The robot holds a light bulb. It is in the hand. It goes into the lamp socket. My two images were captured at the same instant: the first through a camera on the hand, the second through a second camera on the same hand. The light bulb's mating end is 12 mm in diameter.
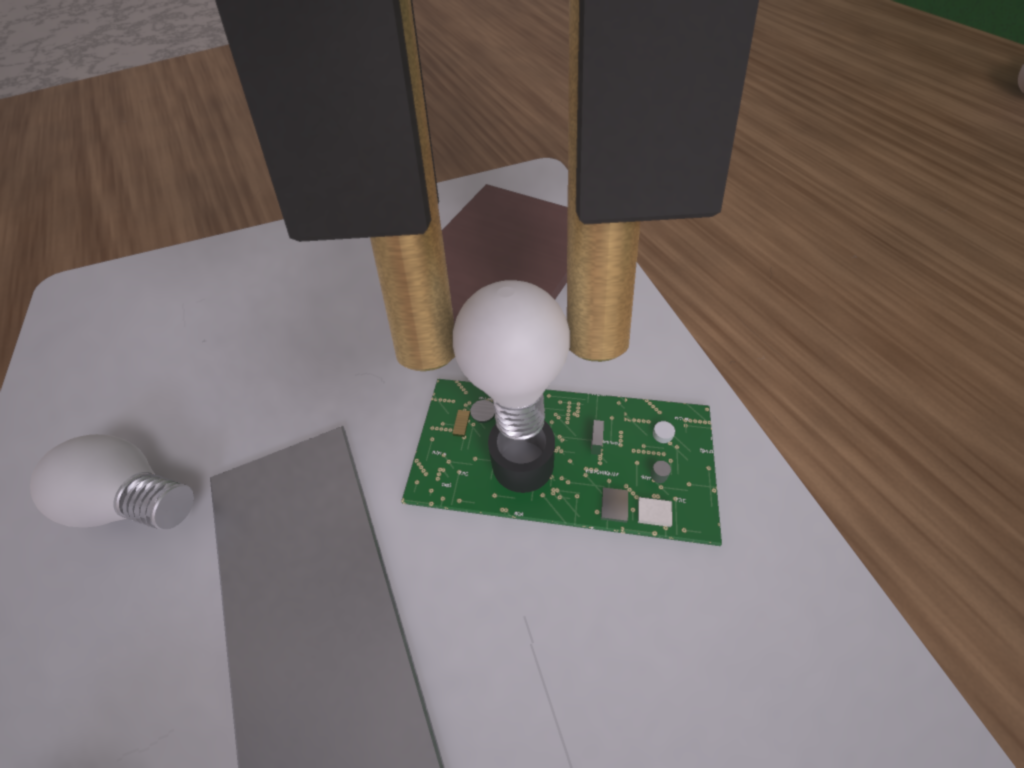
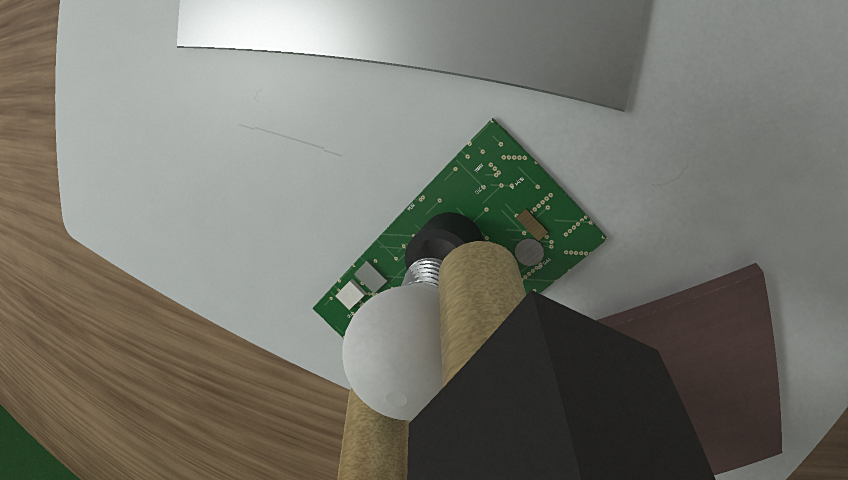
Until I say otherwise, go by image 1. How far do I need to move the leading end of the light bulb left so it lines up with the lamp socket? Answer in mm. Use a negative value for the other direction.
0.1
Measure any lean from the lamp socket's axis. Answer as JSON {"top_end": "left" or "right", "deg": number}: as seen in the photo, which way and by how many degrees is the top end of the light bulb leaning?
{"top_end": "left", "deg": 2}
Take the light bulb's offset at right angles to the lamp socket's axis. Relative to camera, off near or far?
Far
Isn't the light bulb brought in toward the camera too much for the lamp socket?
No
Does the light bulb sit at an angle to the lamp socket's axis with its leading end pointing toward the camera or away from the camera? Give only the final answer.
toward
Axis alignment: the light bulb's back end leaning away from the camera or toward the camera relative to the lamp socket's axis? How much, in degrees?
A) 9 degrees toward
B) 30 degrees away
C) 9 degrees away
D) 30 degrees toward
C
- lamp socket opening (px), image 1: (521, 441)
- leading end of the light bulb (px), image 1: (520, 421)
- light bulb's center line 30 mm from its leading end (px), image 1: (509, 326)
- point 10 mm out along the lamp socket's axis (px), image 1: (520, 421)
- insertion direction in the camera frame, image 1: [0.05, 0.58, 0.82]
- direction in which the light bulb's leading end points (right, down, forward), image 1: [0.09, 0.69, 0.71]
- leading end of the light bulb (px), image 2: (431, 279)
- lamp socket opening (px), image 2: (438, 262)
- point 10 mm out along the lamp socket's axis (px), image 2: (425, 280)
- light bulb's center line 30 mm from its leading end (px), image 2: (406, 365)
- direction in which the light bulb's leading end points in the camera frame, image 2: [0.16, -0.42, 0.90]
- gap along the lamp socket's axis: 8.1 mm
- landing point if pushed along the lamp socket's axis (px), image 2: (441, 265)
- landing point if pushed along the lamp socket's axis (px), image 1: (521, 437)
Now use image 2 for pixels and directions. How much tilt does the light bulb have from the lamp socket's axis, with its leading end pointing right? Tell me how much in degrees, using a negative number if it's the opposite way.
-9
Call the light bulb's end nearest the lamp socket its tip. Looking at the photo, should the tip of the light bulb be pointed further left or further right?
It should be pointed further right.
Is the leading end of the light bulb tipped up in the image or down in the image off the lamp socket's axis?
up
